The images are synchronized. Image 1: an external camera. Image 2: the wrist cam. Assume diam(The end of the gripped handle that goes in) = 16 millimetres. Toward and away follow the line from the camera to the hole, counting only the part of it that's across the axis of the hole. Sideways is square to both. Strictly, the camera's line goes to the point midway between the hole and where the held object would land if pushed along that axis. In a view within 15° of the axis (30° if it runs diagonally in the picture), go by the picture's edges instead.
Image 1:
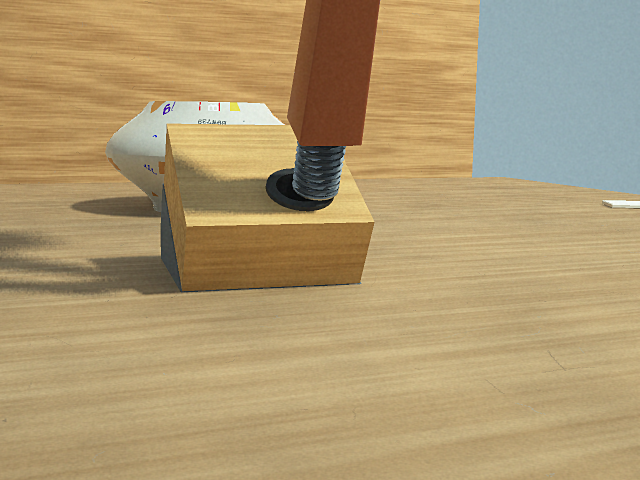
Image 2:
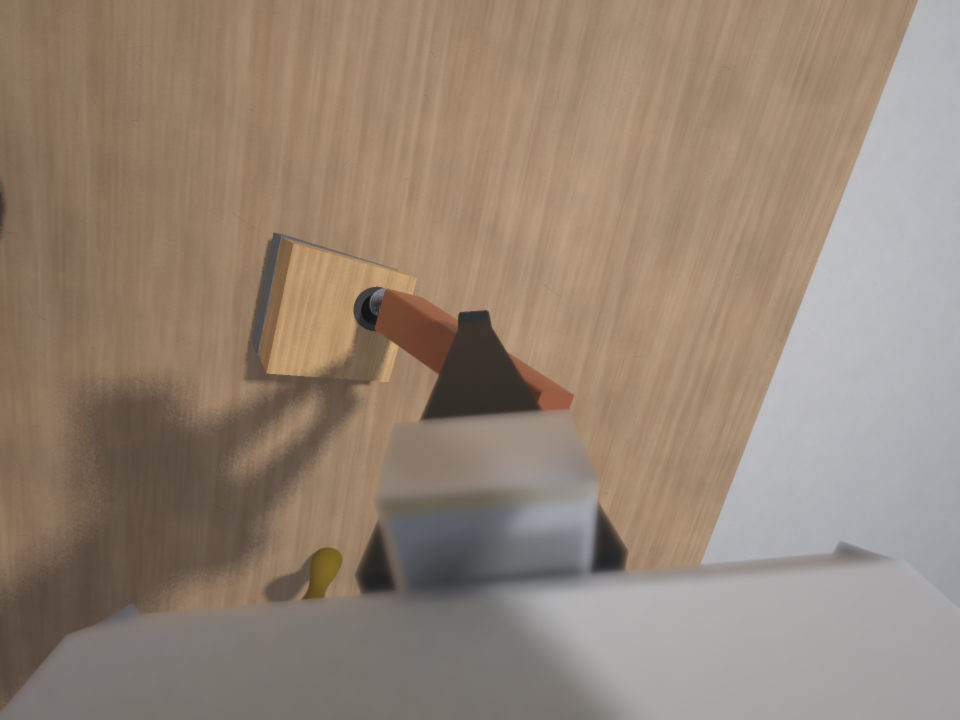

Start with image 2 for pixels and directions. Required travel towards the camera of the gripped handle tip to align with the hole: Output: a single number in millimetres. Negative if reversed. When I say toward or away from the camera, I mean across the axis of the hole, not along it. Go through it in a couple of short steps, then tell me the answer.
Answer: Image 2: tip at (384, 303), hole at (377, 309)
Image 1: tip at (315, 188), hole at (300, 187)
Let g be the gap along the axis, d the offset away from image 2's camera, and s the offset downward in image 2
s ≈ -4.8 mm
In image 2 it looks 1.1 mm out along the axis: 0.43 g + 0.9 d + 0.03 s = 1.1
In image 1 it looks 0.3 mm out along the axis: 0.84 g - 0.55 d = 0.3
Solving: g = 1.0 mm, d = 0.9 mm
Answer: +0.9
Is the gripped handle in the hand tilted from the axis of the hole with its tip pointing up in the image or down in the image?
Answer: Up
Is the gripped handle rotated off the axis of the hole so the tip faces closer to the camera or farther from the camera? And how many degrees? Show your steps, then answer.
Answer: If it were straight, the gripped handle would be seen about 26° from end-on
It's seen about 24° from end-on
Its tail end leans 26 - 24 = 2° closer to the camera, so its tip points farther from the camera
Answer: Farther, 2 degrees
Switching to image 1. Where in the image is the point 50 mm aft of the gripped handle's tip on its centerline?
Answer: (336, 45)
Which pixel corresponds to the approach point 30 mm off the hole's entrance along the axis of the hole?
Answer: (314, 107)
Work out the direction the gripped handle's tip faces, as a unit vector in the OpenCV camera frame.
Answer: [-0.13, 0.81, 0.57]
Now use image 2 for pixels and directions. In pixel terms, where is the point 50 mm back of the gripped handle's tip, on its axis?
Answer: (426, 331)
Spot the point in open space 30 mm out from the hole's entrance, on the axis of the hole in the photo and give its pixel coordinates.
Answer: (401, 325)
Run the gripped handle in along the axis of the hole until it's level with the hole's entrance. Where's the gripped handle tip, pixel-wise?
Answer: (383, 302)
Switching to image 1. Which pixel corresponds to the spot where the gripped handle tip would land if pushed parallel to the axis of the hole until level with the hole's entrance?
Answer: (314, 191)
